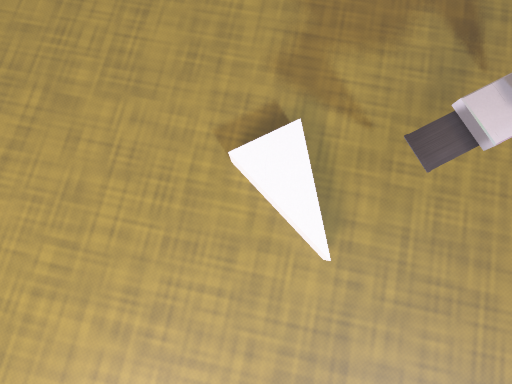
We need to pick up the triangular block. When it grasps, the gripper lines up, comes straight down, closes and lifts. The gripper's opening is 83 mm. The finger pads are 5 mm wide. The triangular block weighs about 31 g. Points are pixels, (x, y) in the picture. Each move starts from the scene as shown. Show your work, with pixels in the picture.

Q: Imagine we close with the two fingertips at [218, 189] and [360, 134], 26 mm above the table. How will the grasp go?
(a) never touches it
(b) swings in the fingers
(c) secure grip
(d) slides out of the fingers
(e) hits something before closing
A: Way in: clear.
Between the pads: nothing. They close 7 mm short of it.
Answer: a

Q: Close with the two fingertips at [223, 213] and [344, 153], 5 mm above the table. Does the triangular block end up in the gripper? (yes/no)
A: Way in: clear.
The fingers overlap it by 14 mm from their tips.
Width at the pads: 31 mm
Once gripped, the pads press on it about 15° from head-on.
Weight: about 31 g
Center of mass: [284, 178], 2 mm horizontally from the middle of where it's gripped
The pads can hold that.
Answer: yes

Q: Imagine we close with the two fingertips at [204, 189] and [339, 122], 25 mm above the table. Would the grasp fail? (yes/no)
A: Way in: clear.
Between the pads: nothing. They close 6 mm short of it.
Answer: yes

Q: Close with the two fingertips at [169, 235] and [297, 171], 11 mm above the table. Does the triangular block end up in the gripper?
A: Way in: a finger hits the triangular block at [306, 168].
Answer: No.

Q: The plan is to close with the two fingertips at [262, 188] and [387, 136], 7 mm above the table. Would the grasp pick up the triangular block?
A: Way in: a finger hits the triangular block at [256, 182].
Answer: No.
